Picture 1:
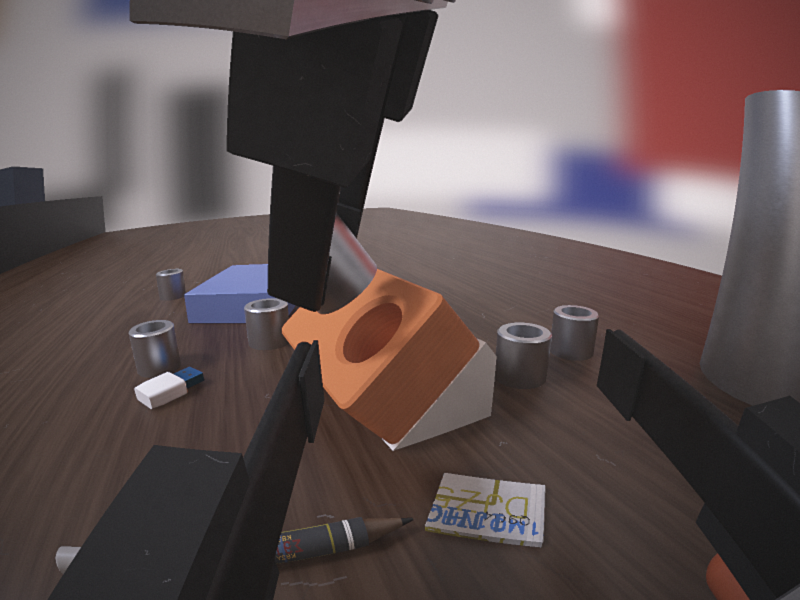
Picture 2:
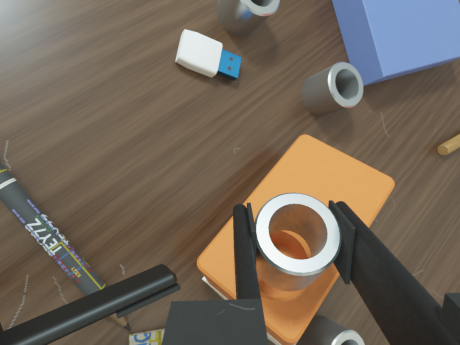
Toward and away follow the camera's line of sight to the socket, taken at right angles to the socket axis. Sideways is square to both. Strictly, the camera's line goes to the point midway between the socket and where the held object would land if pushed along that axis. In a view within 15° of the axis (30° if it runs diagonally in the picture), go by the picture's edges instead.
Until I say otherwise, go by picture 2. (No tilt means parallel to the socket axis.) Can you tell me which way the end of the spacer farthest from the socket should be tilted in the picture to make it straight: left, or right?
Left
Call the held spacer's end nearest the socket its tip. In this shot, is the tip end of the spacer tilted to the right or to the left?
It's tilted to the left.
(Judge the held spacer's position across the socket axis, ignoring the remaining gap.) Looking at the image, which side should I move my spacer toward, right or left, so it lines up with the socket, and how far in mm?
Left, 4.1 mm
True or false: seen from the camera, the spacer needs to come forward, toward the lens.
False
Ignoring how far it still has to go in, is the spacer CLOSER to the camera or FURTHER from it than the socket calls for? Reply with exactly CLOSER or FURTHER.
CLOSER
